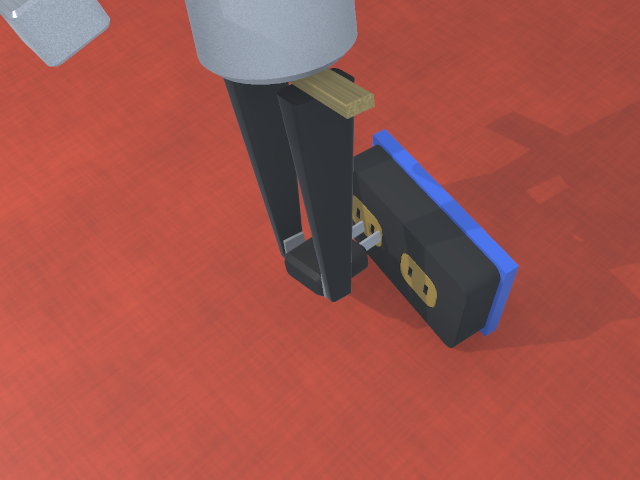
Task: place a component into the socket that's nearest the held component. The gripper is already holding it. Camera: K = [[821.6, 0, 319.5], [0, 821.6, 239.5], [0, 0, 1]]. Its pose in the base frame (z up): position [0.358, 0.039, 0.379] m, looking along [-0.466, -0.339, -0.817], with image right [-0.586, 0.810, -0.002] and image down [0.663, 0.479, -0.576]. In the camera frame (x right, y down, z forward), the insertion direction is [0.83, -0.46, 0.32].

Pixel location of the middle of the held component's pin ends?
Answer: (371, 230)
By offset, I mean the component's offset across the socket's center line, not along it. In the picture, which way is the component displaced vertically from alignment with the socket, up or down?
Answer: Down
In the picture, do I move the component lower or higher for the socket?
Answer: Move it higher in the picture.
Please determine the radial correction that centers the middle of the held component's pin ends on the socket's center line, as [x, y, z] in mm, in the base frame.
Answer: [-2.9, -7.9, -3.1]
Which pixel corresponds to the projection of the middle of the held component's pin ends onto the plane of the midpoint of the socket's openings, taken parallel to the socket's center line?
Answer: (375, 228)
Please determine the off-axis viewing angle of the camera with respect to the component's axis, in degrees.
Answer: 61
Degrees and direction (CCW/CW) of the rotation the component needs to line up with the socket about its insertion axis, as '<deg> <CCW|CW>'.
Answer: 17 CW
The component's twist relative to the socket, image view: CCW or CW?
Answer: CCW
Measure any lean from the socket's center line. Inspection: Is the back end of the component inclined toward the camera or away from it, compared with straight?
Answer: The back end is inclined 6° toward the camera.
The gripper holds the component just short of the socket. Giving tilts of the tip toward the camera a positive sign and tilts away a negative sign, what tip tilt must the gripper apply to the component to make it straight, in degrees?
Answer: +6°
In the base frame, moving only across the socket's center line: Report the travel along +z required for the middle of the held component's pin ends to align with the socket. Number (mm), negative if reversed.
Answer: -3.1
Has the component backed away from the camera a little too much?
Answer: No
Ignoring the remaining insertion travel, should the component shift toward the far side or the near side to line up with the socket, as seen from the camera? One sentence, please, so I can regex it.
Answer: It should shift toward the far side.
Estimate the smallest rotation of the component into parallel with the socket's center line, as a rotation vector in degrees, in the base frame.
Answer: [1, 3, -7]
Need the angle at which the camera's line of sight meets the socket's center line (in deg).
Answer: 68
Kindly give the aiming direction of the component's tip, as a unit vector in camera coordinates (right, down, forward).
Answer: [0.76, -0.49, 0.43]
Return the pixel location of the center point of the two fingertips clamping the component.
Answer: (315, 274)
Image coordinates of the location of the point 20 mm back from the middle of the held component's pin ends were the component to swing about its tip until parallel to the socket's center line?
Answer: (340, 248)
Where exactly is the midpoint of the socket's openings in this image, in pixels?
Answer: (365, 221)
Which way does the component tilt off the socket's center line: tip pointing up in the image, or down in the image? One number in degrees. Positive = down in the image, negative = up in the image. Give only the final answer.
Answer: -4
